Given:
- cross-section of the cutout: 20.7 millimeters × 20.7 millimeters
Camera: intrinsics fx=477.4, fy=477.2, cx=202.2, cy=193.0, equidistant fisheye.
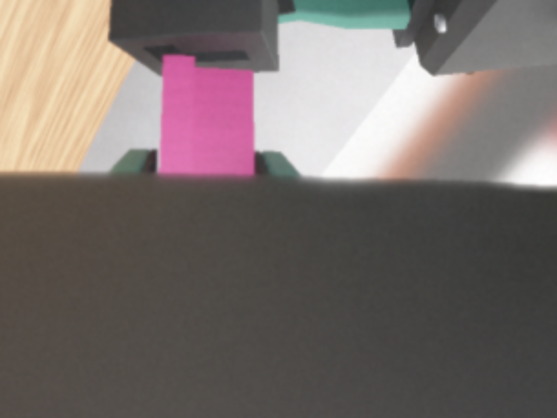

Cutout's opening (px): (201, 57)
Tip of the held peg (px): (207, 74)
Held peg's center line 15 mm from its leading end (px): (206, 137)
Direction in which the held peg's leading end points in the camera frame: [0.02, -0.99, 0.11]
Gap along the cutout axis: 3.1 mm
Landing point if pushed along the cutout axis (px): (207, 60)
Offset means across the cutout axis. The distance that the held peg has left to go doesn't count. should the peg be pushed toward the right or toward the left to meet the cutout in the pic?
toward the left
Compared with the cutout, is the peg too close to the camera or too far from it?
Too far
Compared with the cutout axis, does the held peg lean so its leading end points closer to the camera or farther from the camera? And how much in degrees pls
6.2° farther
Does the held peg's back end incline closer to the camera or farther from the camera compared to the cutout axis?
Closer
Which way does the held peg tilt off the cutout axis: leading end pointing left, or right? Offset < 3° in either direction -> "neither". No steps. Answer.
neither
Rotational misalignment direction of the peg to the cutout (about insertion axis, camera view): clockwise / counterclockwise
clockwise
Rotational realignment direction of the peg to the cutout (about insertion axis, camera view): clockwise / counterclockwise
counterclockwise
